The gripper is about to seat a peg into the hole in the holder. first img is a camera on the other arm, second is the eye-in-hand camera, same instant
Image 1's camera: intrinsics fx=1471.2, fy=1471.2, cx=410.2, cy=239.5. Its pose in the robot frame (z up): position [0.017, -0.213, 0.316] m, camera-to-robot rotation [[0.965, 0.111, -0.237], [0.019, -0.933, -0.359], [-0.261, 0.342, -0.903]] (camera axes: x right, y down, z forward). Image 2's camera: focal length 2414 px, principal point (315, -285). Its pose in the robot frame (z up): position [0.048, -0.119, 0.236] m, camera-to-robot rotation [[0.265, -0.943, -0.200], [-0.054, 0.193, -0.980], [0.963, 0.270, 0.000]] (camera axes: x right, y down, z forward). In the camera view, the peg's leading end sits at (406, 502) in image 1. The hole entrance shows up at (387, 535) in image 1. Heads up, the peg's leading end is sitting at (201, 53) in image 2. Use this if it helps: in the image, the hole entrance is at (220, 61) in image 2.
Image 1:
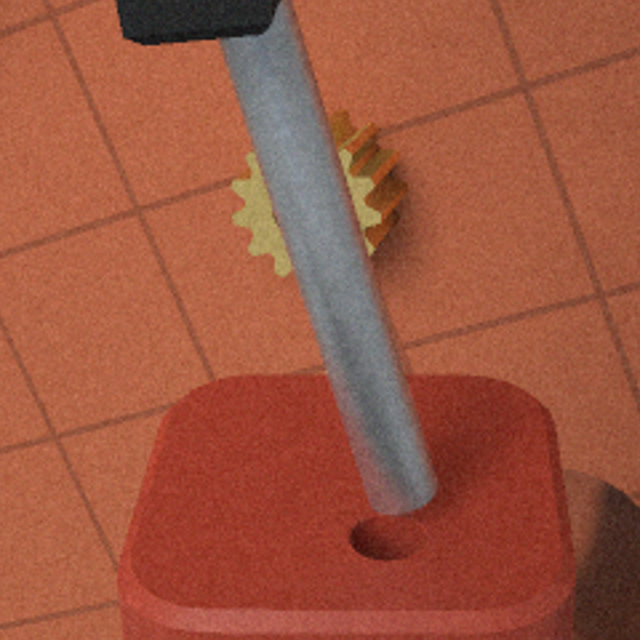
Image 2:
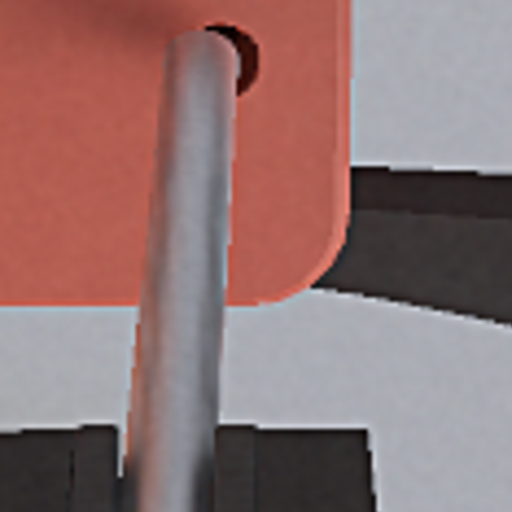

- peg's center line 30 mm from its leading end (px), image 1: (272, 77)
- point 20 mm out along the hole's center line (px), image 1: (385, 260)
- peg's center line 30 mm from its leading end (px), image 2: (175, 388)
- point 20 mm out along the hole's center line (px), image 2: (213, 188)
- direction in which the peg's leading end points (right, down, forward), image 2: [0.00, -0.45, 0.89]
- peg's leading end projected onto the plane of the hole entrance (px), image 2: (201, 43)
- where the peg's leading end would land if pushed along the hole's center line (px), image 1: (406, 525)
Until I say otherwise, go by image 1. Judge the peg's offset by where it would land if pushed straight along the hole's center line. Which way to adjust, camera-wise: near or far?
Near.
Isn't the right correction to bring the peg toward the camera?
Yes
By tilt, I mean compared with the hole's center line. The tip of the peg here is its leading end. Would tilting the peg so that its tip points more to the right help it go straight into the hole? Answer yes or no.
no
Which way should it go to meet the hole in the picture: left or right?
Left
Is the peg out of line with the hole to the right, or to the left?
right
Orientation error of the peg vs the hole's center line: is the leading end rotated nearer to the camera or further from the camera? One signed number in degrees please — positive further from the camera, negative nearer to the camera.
-1
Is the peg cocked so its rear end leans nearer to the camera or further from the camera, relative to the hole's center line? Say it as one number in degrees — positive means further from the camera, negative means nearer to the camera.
+1
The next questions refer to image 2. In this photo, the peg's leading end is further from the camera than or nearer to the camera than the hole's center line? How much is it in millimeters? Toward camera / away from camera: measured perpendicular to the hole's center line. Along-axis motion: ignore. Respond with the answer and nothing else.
nearer, 1 mm
